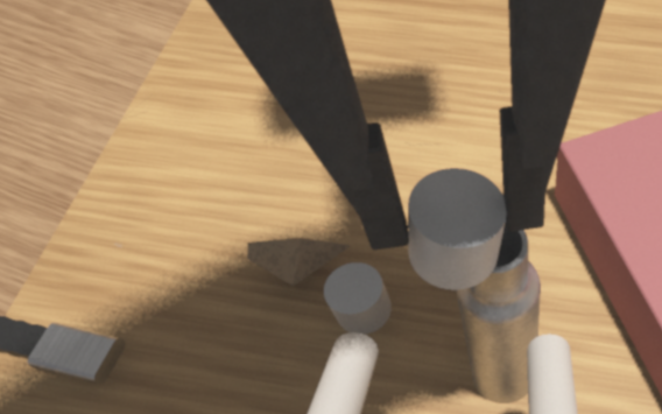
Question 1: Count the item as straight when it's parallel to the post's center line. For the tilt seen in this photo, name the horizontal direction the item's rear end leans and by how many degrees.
Right, 8°
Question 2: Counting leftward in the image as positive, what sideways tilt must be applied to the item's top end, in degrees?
8°
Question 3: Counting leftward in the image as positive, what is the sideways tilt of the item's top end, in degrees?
-8°
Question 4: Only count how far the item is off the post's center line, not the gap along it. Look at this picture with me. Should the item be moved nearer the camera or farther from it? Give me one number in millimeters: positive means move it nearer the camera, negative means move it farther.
-3.2 mm
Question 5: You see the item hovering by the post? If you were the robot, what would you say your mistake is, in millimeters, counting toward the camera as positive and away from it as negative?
+3.2 mm
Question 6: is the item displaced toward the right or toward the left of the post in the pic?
toward the left
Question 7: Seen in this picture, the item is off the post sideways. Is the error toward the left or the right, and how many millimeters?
Toward the left, 10.5 mm
